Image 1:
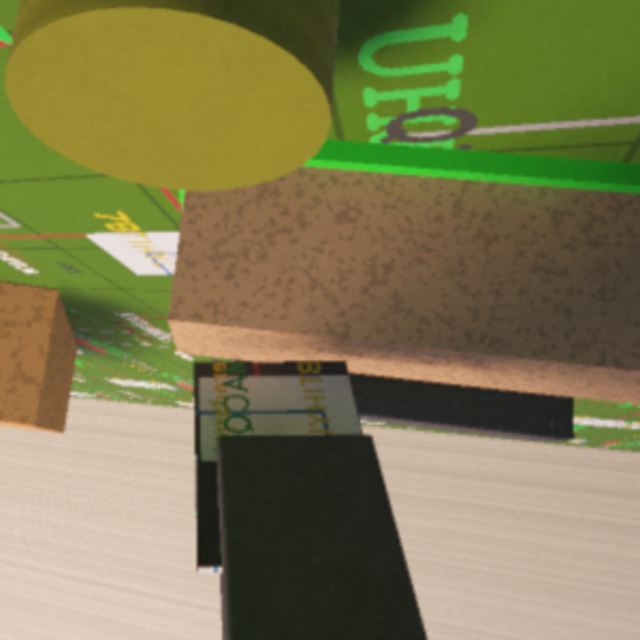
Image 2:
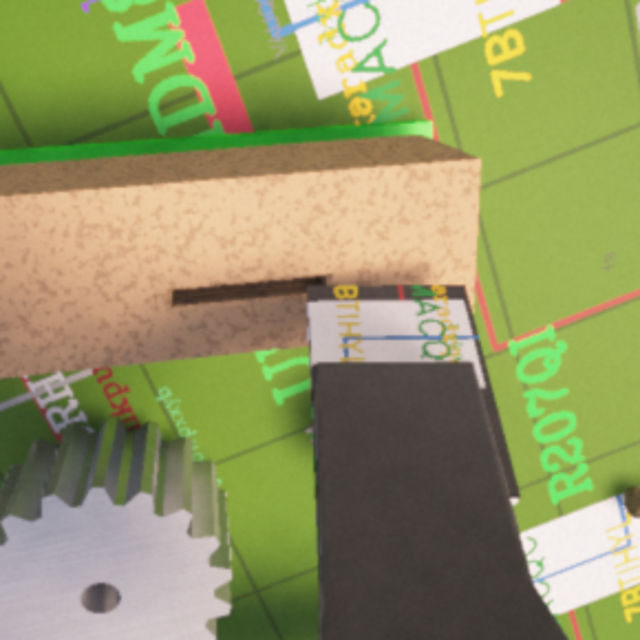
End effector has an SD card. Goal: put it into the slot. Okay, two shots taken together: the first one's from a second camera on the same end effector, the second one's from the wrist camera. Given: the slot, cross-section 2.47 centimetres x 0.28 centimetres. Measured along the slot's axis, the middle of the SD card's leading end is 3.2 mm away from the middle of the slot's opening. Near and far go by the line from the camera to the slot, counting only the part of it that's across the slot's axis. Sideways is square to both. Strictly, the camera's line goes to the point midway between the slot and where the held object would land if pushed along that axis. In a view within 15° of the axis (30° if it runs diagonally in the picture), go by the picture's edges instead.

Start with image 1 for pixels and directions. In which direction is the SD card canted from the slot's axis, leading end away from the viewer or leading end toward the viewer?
away
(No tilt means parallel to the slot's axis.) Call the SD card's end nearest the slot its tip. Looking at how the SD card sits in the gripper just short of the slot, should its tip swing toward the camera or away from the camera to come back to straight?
Its tip should swing 28° toward the camera.
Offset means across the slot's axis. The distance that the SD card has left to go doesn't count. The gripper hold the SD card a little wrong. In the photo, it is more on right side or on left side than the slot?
Left side
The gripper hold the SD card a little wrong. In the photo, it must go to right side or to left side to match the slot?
Right side
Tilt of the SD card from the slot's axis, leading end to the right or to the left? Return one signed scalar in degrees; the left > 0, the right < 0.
12
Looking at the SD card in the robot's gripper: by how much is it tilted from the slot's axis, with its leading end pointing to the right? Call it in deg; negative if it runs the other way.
-12
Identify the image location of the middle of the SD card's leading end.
[268, 364]
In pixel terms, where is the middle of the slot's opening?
[401, 359]
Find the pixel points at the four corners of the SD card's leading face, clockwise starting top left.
[192, 361], [345, 359], [343, 367], [192, 369]
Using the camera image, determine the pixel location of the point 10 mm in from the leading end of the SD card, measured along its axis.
[275, 418]
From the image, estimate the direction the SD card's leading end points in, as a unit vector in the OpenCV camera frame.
[0.01, -0.73, 0.68]
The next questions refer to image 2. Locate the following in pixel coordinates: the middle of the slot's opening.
[249, 292]
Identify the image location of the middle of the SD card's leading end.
[384, 288]
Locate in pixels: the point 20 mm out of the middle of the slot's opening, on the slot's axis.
[263, 353]
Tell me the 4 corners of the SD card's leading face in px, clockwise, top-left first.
[306, 285], [465, 283], [462, 291], [306, 293]
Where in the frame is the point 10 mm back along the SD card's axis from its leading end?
[393, 344]
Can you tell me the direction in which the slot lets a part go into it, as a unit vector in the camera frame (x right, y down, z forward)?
[-0.11, -0.30, 0.95]
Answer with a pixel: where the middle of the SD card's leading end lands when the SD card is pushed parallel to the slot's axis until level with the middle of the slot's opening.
[378, 280]
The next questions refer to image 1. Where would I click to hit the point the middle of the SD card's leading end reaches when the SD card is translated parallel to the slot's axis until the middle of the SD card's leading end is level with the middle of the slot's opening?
[270, 344]
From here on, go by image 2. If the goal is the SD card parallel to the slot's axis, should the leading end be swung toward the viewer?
no
